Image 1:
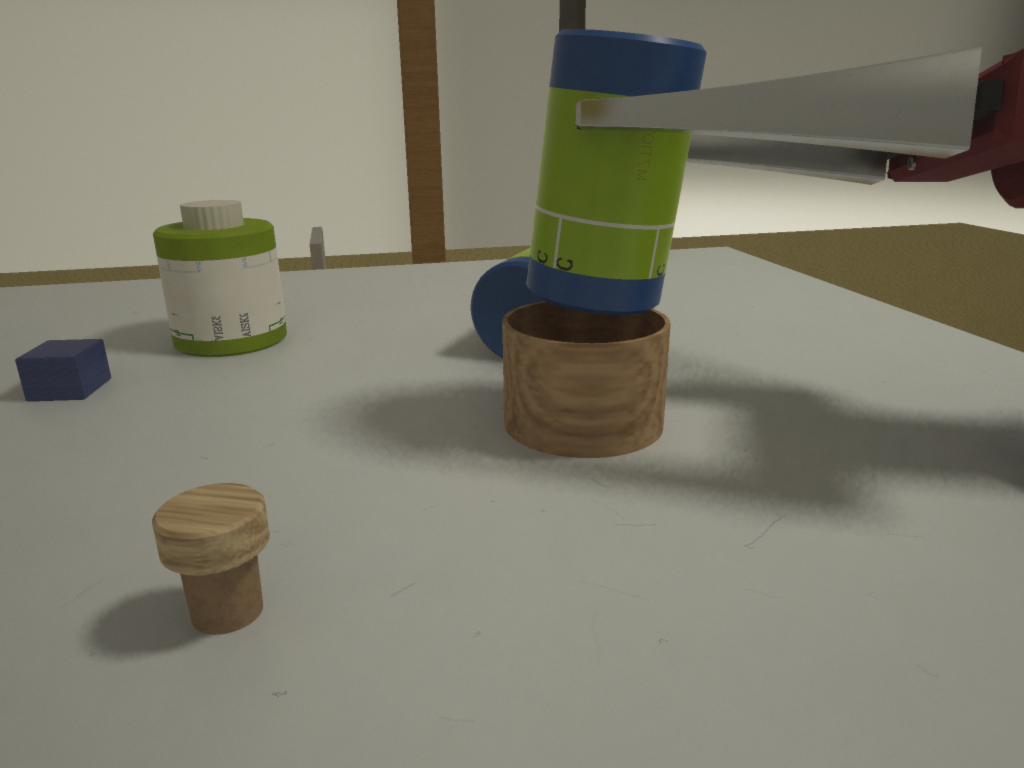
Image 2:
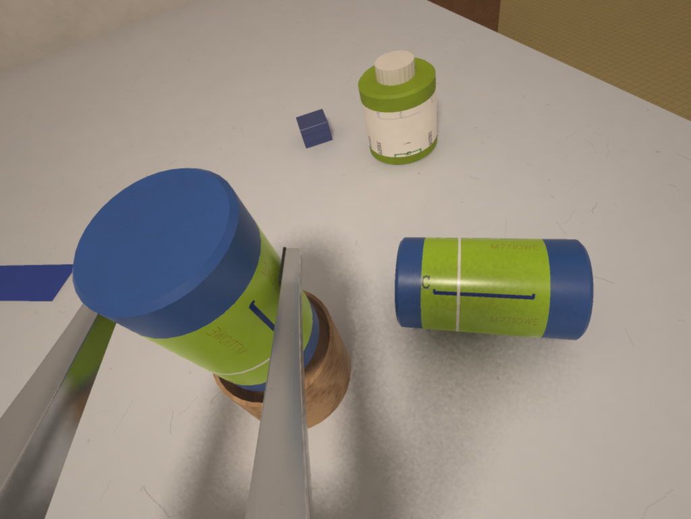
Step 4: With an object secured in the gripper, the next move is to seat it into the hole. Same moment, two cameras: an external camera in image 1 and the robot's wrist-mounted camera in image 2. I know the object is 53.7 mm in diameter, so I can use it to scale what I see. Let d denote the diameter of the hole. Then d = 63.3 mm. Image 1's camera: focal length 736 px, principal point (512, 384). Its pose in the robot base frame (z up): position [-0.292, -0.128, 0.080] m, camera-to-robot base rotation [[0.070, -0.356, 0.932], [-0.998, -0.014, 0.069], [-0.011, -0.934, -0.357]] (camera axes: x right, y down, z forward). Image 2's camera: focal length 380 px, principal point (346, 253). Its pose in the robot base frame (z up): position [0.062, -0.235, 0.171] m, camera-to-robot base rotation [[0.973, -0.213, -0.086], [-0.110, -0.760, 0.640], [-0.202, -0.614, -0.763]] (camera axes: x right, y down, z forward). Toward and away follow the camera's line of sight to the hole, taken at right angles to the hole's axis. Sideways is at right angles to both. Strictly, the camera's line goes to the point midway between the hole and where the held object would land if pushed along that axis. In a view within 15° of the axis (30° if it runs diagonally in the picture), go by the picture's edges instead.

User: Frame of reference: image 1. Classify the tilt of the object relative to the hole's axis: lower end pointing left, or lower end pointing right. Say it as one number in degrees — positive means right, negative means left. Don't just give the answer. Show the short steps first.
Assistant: Lower end at (592, 295)
50 mm back along its center line: (611, 167)
If it were straight, that would be at (595, 166)
The difference has a component of 15.7 px right
At about 2.67 px/mm, that's 15.7 / 2.67 = 5.9 mm
Its upper end leans asin(5.9 / 50) = 7° that way, so its lower end points left
Final answer: -7

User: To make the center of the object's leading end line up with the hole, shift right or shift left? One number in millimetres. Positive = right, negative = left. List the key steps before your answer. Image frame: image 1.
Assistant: Lower end at (592, 295), hole at (585, 319)
Gap along the axis ≈ 9.2 mm
Pushed straight in, it lands at (591, 318)
Its miss has a component of 5.9 px right
Scale that way ≈ 2.48 px/mm
Offset = 5.9 / 2.48 = 2.4 mm
Final answer: -2.4

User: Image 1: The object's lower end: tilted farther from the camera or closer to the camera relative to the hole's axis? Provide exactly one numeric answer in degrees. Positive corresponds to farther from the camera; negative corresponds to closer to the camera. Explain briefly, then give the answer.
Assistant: If it were straight, the object would be seen about 76° from end-on
It's seen about 75° from end-on
Its upper end leans 76 - 75 = 1° closer to the camera, so its lower end points farther from the camera
Final answer: +1

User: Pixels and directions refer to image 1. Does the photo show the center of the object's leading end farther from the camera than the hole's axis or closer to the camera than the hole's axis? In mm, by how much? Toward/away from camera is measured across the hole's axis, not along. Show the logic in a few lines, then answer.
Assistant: Image 1: lower end at (592, 295), hole at (585, 319)
Image 2: lower end at (269, 336), hole at (271, 341)
Let g be the gap along the axis, d the offset away from image 1's camera, and s the offset to the right in image 1
s ≈ 2.4 mm
In image 1 it looks 9.4 mm out along the axis: 0.96 g + 0.27 d = 9.4
In image 2 it looks 0.3 mm across the axis (right is positive): 0.81 d - 0.59 s = 0.3
Solving: g = 9.2 mm, d = 2.1 mm
Final answer: farther, 2.1 mm
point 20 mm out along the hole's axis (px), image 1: (586, 270)
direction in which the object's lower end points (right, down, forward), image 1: [-0.10, 0.92, 0.38]
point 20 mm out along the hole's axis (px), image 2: (257, 323)
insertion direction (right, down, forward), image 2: [0.20, 0.61, 0.76]
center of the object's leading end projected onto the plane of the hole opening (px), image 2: (275, 344)

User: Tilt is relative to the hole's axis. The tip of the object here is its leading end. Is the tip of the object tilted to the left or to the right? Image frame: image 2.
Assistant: The tip is tilted to the right.

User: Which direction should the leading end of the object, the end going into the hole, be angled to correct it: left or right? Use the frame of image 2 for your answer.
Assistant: left
